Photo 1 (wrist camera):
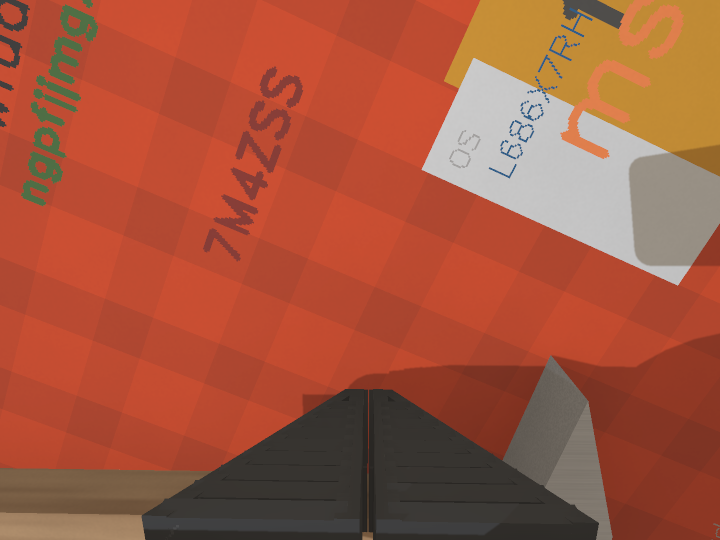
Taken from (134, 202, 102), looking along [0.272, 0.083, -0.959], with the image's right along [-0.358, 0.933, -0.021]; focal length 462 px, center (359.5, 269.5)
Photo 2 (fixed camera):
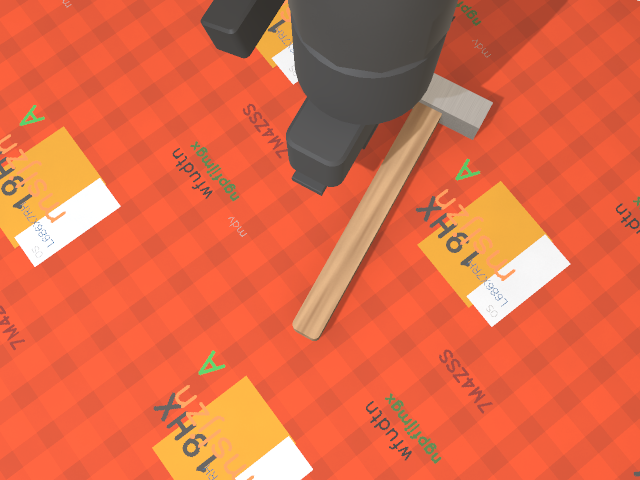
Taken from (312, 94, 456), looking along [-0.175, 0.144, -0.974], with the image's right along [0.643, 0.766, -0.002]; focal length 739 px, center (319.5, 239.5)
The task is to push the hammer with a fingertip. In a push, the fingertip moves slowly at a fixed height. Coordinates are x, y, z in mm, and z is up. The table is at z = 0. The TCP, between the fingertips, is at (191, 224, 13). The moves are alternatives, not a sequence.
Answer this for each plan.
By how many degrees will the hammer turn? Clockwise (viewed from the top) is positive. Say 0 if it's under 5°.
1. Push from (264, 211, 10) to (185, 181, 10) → 45
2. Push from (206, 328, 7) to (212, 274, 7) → 0
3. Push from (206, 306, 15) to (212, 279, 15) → 0
